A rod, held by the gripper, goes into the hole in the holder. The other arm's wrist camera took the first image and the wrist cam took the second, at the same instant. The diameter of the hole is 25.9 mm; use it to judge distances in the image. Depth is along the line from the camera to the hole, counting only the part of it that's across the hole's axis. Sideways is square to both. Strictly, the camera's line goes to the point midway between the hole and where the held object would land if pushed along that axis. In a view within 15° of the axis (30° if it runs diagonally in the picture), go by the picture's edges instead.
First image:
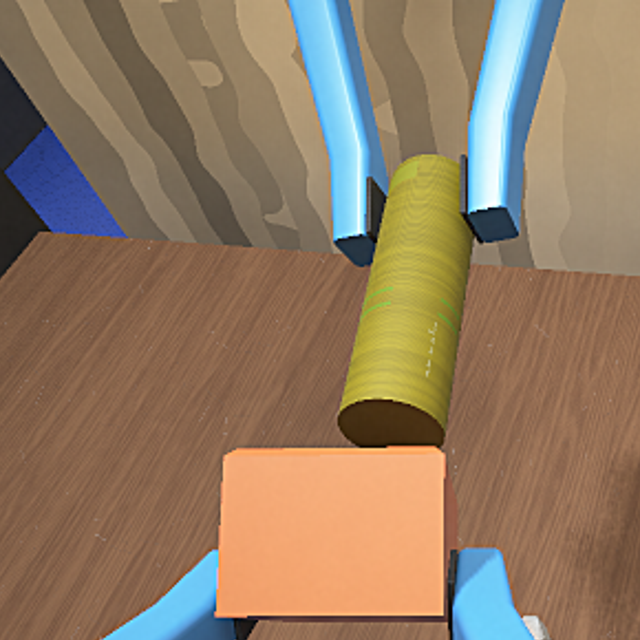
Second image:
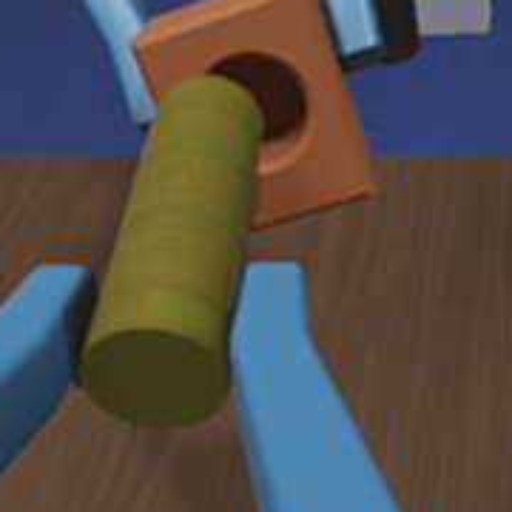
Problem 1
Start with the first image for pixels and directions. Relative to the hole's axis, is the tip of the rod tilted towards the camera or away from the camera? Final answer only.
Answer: towards
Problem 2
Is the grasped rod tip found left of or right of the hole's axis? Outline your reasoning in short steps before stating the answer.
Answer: Tip at [391, 430], hole at [356, 474]
Gap along the axis ≈ 9.2 mm
Pushed straight in, it lands at [390, 470]
Its miss has a component of 34.1 px right
Scale that way ≈ 4.48 px/mm
Offset = 34.1 / 4.48 = 7.6 mm
Answer: right
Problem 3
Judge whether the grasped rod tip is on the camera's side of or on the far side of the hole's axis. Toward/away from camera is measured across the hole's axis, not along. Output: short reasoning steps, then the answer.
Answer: The first image: tip at [391, 430], hole at [356, 474]
The second image: tip at [209, 122], hole at [252, 114]
Let g be the gap along the axis, d the offset away from the first image's camera, and s the offset to the right in the first image
s ≈ 7.6 mm
In the first image it looks 10.1 mm out along the axis: 0.97 g - 0.22 d + 0.01 s = 10.1
In the second image it looks -8.6 mm across the axis (right is positive): 0.74 d - 0.68 s = -8.6
Solving: g = 9.3 mm, d = -4.6 mm
Answer: camera's side
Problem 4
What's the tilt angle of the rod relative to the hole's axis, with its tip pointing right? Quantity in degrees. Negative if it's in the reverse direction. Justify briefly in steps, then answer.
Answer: Tip at [391, 430]
50 mm back along its center line: [421, 265]
If it were straight, that would be at [394, 225]
The difference has a component of 30.2 px right
At about 4.11 px/mm, that's 30.2 / 4.11 = 7.3 mm
Its rear end leans asin(7.3 / 50) = 8° that way, so its tip points left
Answer: -8
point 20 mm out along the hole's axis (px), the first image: [358, 390]
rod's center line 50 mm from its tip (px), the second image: [177, 274]
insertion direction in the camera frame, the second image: [0.04, -0.38, 0.93]
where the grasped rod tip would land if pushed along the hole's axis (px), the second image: [214, 112]
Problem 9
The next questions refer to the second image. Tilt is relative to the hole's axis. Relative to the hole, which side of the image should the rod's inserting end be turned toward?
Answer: Right
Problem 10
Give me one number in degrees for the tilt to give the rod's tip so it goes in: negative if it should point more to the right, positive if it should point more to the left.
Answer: -7°
